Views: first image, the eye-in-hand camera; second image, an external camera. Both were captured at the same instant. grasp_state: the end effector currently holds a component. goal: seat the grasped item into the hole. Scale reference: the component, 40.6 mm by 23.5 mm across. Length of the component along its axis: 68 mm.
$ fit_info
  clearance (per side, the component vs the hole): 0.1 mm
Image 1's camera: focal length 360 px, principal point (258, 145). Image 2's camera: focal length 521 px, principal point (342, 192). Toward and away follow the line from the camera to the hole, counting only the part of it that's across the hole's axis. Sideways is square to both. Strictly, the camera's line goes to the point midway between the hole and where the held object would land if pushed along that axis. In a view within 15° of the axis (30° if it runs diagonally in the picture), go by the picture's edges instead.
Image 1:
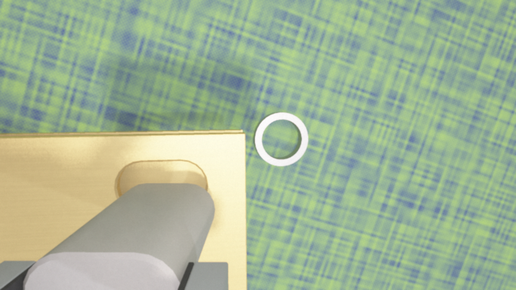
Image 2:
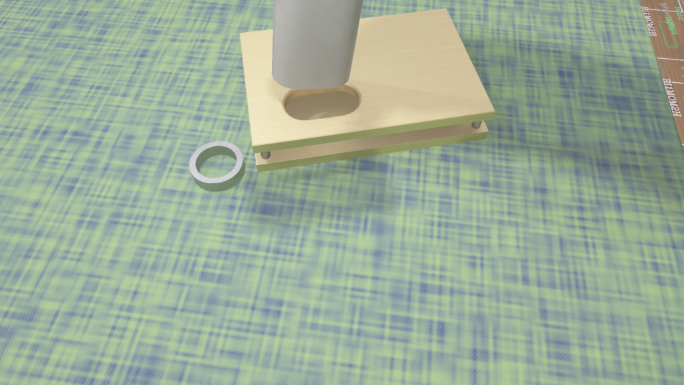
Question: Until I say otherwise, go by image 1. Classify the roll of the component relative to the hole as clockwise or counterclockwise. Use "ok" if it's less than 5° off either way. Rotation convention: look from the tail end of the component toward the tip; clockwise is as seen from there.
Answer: ok

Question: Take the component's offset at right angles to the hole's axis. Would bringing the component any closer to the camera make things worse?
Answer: No

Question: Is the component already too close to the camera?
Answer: No

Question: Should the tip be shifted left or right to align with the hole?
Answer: Left

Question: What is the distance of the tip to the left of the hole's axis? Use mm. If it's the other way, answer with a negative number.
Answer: -7

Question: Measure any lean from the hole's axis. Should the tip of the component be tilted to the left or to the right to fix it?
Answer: The tip should be tilted to the left.

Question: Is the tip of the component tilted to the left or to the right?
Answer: The tip is tilted to the right.

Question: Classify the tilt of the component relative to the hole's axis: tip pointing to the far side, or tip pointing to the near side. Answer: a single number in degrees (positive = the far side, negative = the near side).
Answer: -5

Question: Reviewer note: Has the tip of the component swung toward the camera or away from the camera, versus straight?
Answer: The tip has swung 5° toward the camera.

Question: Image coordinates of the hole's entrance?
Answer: (161, 187)

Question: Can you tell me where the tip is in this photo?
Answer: (169, 208)

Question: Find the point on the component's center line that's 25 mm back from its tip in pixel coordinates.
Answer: (152, 230)

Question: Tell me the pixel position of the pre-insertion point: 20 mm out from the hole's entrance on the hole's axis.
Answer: (155, 198)

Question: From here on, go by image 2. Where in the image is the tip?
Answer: (310, 75)

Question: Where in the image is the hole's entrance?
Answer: (322, 100)

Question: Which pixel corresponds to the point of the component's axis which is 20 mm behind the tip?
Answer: (314, 43)

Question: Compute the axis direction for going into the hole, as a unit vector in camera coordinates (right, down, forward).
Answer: [0.00, 0.57, 0.82]

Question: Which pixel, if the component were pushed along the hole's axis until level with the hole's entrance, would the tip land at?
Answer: (312, 92)

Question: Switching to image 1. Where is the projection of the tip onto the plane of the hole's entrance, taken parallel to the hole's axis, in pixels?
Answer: (172, 200)
